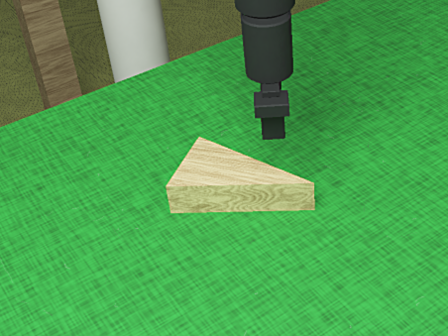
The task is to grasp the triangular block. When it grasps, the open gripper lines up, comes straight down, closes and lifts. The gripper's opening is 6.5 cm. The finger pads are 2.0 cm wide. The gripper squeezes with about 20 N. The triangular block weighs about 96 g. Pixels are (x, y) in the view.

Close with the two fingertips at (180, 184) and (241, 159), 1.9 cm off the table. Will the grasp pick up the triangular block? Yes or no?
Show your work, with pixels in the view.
Way in: a finger hits the triangular block at (169, 182).
Answer: No
